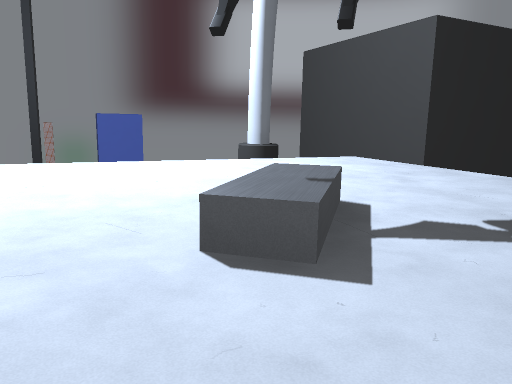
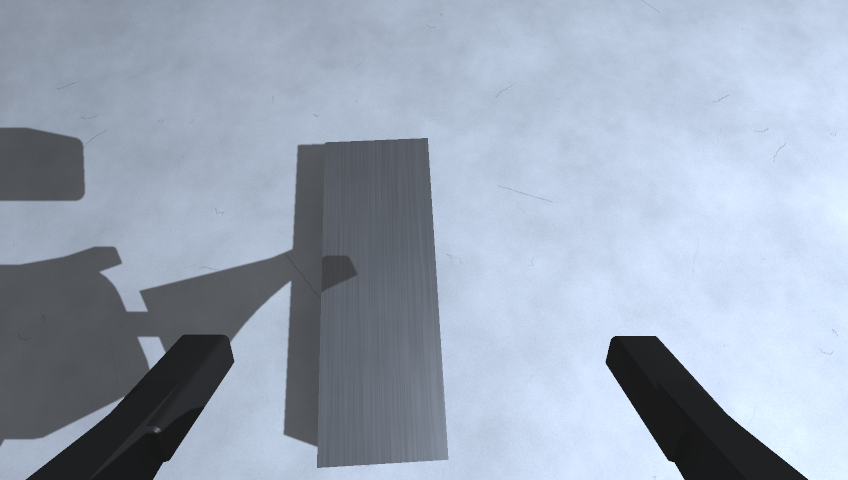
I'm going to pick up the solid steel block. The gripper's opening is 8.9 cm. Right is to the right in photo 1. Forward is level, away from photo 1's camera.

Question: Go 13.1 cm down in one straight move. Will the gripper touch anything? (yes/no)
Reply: yes
